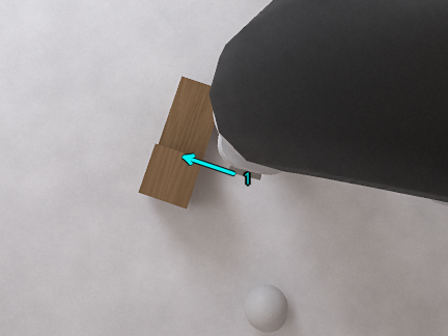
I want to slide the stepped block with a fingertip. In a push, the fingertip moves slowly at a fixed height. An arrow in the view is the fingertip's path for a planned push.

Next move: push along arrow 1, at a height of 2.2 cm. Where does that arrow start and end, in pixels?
From (233, 173) to (184, 156)

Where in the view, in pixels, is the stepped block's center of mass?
(179, 154)

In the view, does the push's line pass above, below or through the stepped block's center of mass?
Through it

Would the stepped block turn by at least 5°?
No
